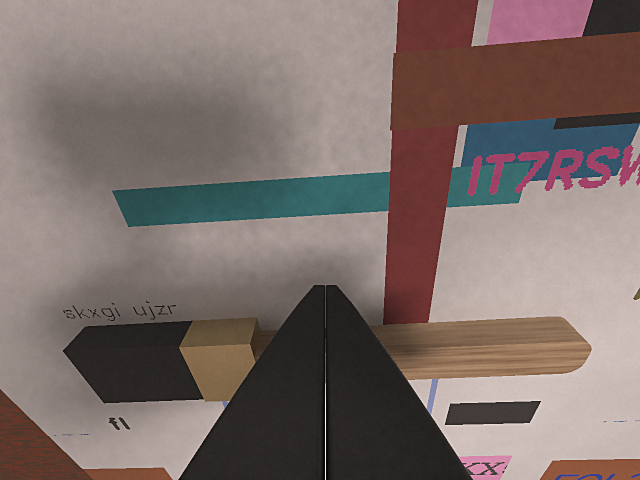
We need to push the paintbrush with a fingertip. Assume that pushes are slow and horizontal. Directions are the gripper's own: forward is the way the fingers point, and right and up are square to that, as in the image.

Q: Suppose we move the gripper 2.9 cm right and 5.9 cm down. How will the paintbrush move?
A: It slides, and turns clockwise by about 25° (seen from above).

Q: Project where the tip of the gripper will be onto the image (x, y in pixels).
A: (391, 398)

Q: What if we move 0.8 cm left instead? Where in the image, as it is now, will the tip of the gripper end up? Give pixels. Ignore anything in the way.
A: (302, 293)
